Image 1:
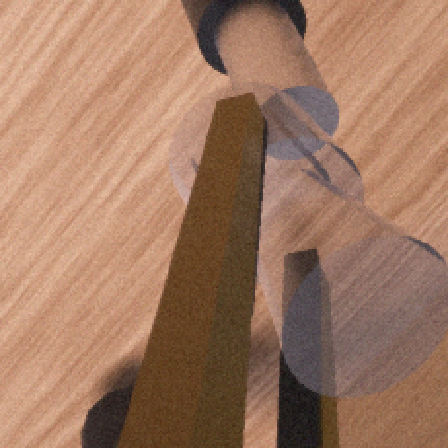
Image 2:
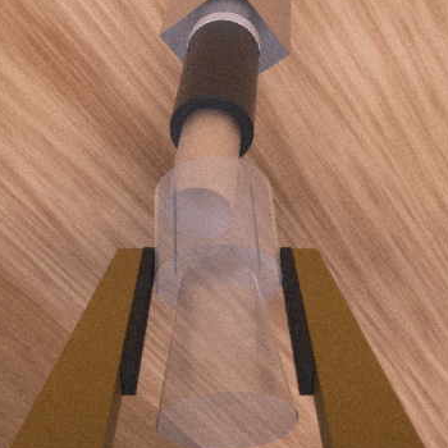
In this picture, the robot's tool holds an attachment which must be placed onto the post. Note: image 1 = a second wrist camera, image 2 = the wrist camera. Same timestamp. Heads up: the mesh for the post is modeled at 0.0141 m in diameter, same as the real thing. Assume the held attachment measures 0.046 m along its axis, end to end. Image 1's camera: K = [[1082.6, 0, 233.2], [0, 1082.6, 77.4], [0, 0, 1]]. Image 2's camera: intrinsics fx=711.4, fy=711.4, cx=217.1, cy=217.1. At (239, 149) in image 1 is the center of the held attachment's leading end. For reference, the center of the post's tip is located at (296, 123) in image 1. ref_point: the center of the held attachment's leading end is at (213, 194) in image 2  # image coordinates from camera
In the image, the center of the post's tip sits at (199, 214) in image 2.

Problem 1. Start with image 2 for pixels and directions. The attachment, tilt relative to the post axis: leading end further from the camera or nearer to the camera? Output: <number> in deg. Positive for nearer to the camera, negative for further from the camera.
8.1

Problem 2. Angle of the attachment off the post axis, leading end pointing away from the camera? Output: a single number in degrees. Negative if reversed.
-8.1

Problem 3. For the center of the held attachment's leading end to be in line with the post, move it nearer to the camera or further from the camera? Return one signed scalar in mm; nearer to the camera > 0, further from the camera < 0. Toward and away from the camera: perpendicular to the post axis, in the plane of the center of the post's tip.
-9.9

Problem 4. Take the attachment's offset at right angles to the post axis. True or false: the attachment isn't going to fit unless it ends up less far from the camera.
False
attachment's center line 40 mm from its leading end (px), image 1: (348, 290)
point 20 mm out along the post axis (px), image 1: (333, 202)
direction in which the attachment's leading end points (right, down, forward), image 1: [-0.32, -0.36, 0.88]
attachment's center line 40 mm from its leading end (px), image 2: (225, 387)
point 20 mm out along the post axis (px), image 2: (188, 284)
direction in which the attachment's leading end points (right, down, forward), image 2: [-0.05, -0.77, 0.64]
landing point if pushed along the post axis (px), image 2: (215, 178)
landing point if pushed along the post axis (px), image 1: (232, 130)

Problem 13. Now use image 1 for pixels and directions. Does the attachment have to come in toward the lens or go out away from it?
out

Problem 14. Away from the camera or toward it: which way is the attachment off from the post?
toward
